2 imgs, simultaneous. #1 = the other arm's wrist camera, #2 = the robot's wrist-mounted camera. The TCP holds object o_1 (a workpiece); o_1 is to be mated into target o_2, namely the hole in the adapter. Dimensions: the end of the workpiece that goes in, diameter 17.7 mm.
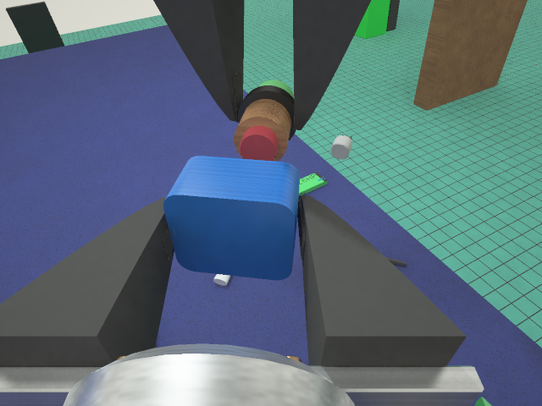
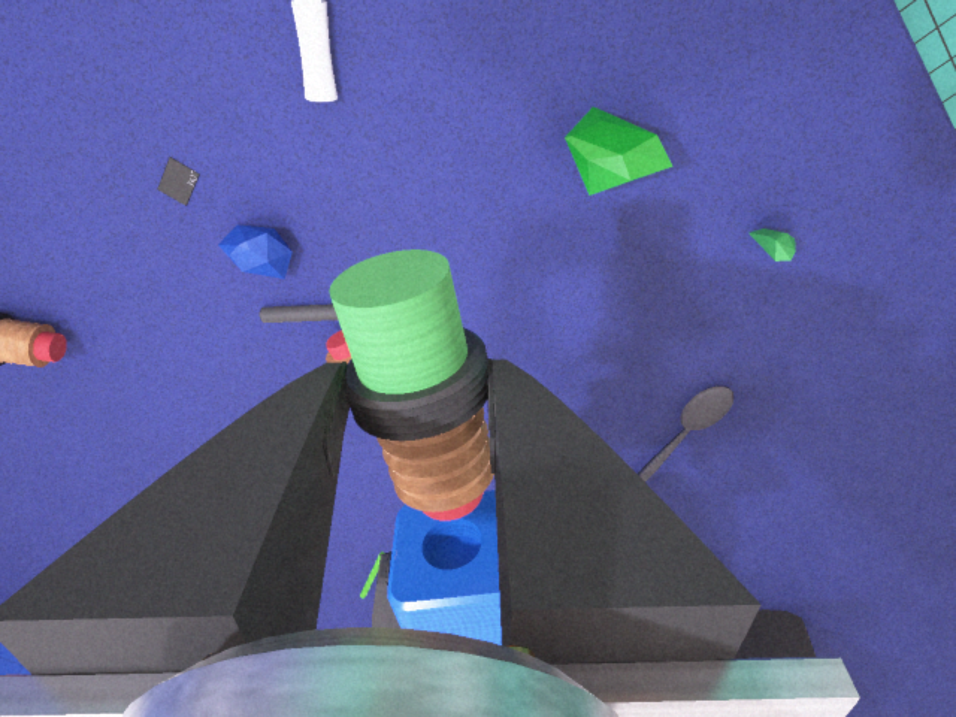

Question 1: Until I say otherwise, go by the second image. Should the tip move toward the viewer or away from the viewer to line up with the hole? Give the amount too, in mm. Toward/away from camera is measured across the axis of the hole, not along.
7 mm away
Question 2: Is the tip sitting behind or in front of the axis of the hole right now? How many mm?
7 mm in front
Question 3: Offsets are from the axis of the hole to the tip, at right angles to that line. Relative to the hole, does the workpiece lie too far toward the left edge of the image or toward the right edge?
It lies too far toward the right edge.
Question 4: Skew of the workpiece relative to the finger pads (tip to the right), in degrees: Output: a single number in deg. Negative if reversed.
9.2
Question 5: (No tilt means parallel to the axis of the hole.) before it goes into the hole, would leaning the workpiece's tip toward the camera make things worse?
yes
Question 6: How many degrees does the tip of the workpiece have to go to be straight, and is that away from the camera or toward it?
2.3°, away from the camera
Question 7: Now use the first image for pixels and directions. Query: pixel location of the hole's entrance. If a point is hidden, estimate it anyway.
(235, 195)
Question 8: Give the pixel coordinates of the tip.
(257, 151)
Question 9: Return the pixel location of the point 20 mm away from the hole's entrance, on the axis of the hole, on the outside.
(244, 169)
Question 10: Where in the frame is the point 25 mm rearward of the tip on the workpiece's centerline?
(265, 128)
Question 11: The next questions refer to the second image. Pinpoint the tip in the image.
(451, 495)
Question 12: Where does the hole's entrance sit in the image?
(451, 543)
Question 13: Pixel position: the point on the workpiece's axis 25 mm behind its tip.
(430, 423)
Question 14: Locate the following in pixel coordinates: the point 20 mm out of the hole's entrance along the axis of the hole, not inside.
(438, 498)
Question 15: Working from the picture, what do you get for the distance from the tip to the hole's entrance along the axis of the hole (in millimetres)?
27
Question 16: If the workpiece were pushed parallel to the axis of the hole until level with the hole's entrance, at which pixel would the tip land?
(469, 558)
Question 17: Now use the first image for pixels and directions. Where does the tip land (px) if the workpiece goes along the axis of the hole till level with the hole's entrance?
(246, 185)
